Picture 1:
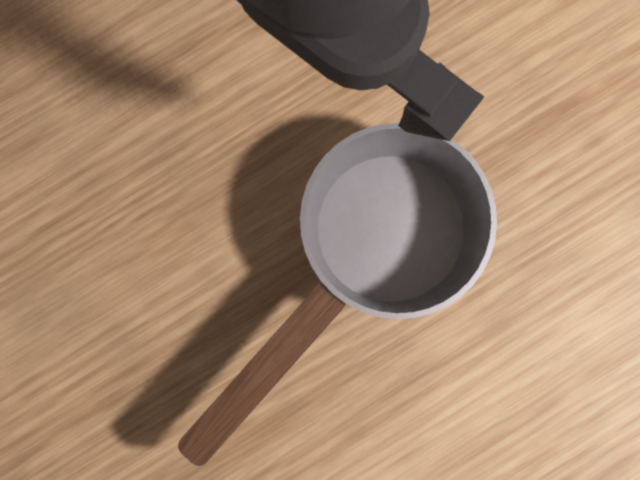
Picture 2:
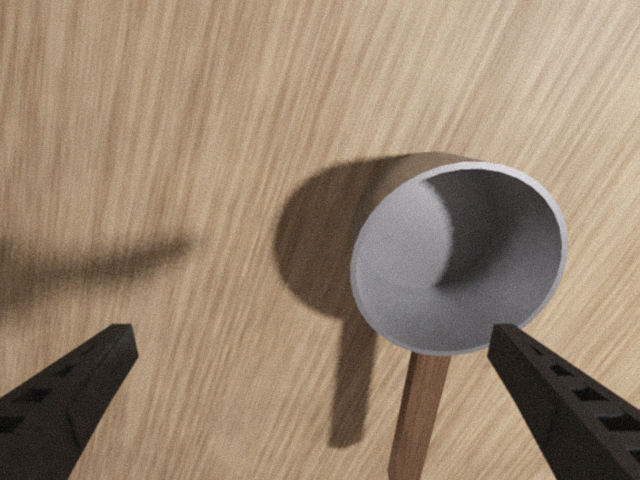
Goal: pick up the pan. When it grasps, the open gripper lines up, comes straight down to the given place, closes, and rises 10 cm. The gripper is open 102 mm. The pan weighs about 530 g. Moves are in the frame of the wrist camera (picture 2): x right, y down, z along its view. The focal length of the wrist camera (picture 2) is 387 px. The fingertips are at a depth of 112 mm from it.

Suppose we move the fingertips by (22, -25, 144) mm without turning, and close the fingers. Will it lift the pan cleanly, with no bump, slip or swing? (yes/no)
yes
